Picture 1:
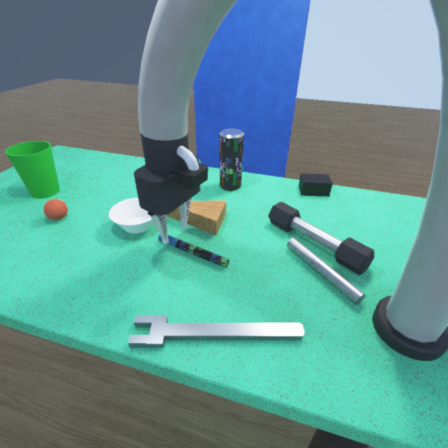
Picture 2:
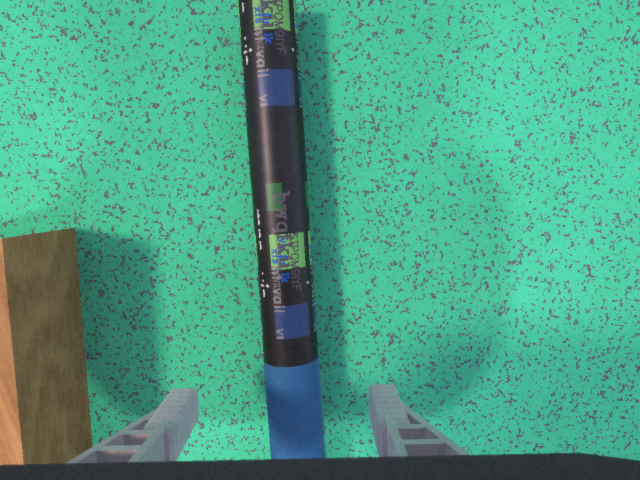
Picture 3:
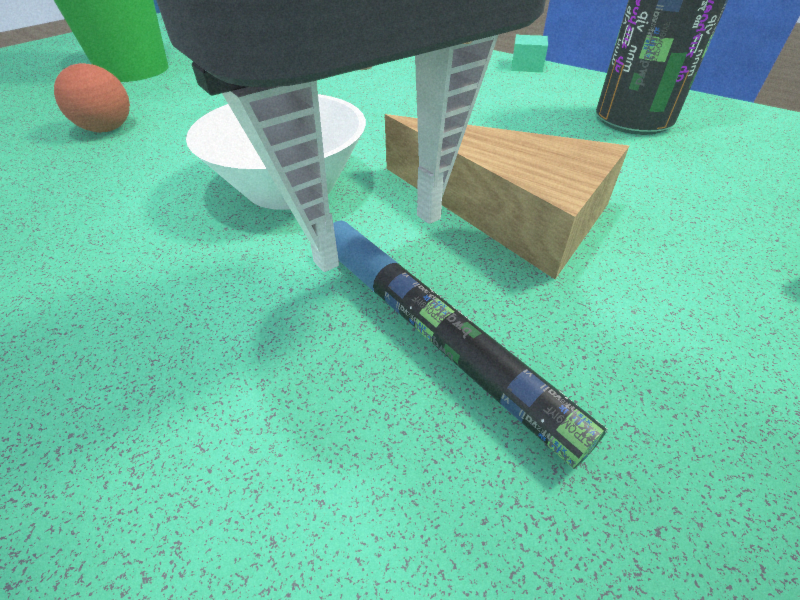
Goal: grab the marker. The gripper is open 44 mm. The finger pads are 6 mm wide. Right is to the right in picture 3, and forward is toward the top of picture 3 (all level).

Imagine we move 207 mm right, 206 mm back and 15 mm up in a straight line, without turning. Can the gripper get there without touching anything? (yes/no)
yes
